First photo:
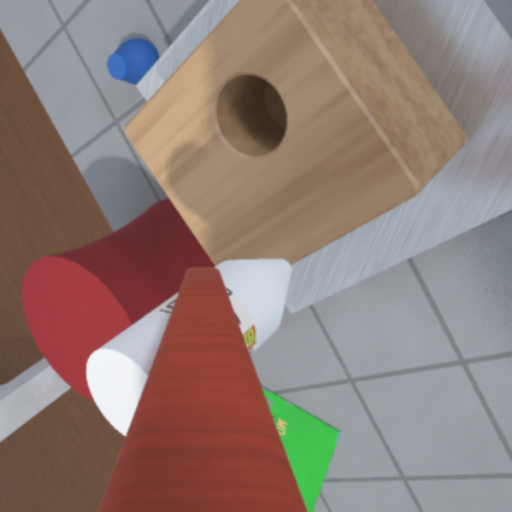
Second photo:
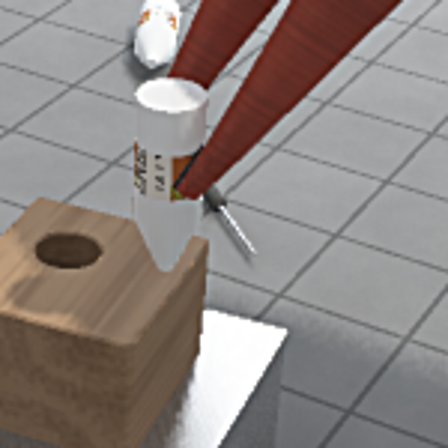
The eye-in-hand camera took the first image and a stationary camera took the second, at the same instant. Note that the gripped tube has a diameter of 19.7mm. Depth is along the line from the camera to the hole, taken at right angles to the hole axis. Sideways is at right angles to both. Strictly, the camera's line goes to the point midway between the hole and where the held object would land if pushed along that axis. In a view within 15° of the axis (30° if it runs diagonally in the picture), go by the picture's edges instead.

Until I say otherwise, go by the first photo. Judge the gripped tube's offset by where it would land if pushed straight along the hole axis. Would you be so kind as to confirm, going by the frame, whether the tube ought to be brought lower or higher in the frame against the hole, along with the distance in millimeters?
Higher, 35.9 mm
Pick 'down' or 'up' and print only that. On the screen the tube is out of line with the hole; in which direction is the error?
down
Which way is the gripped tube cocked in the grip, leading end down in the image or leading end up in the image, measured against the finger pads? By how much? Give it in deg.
0°
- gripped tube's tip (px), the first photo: (282, 267)
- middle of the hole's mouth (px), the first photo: (248, 117)
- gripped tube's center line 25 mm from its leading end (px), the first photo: (225, 314)
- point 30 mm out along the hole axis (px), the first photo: (175, 149)
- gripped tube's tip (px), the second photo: (165, 266)
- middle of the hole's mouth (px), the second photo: (68, 249)
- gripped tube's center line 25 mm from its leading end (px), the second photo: (168, 193)
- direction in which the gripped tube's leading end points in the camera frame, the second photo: [-0.03, 0.87, 0.49]
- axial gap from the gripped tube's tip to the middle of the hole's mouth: 9.8 mm
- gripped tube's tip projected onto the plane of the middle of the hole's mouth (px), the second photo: (163, 294)
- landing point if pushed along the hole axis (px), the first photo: (300, 252)
